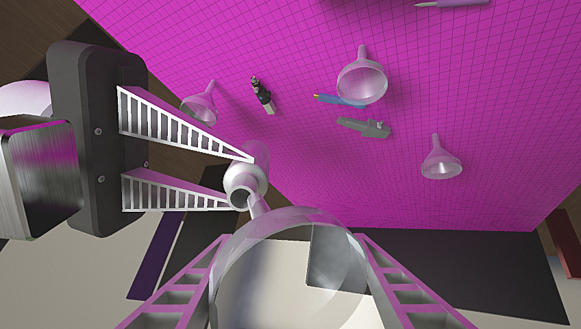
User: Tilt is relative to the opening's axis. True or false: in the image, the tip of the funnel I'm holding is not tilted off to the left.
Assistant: False
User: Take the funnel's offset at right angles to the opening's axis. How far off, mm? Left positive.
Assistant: -7.7 mm
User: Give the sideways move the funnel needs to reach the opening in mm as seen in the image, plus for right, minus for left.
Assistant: -7.7 mm
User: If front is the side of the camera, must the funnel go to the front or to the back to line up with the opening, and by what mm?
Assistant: To the back, 2.8 mm.
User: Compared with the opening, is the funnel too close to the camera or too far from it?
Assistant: Too close
